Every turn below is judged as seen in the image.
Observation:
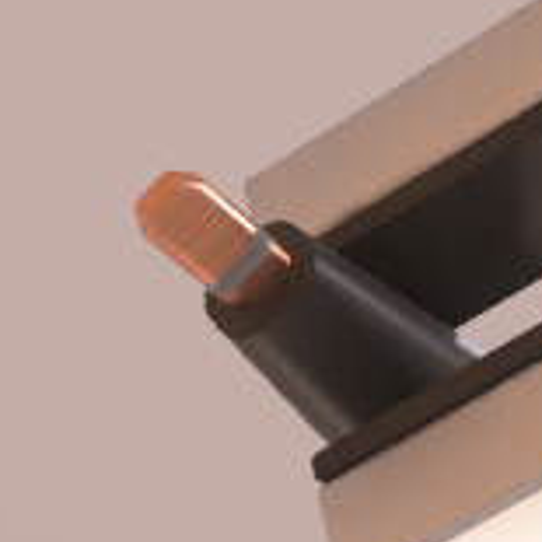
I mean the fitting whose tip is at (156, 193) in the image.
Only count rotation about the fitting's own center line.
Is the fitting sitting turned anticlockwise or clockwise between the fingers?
Anticlockwise
